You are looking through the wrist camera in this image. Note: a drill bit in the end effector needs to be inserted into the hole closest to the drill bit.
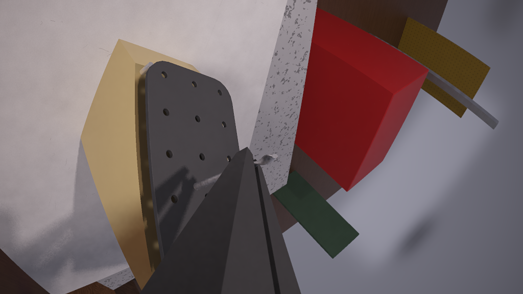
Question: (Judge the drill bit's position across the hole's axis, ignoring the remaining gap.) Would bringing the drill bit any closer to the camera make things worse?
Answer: No
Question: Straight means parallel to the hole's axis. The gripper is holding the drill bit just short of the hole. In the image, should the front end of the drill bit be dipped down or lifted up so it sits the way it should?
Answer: up
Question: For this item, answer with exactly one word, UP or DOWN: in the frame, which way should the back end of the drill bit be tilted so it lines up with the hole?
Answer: DOWN
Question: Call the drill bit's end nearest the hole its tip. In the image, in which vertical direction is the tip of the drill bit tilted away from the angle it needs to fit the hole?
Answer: Down
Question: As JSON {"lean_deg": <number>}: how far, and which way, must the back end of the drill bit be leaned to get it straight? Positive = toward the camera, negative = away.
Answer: {"lean_deg": -5.3}
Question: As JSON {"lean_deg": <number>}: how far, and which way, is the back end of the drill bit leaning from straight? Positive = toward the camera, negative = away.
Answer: {"lean_deg": 5.3}
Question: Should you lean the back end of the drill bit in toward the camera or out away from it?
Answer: away
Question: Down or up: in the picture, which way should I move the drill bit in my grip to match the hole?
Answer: down
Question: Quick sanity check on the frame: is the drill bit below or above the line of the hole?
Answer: Above
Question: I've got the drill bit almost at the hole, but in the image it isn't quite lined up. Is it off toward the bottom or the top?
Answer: top
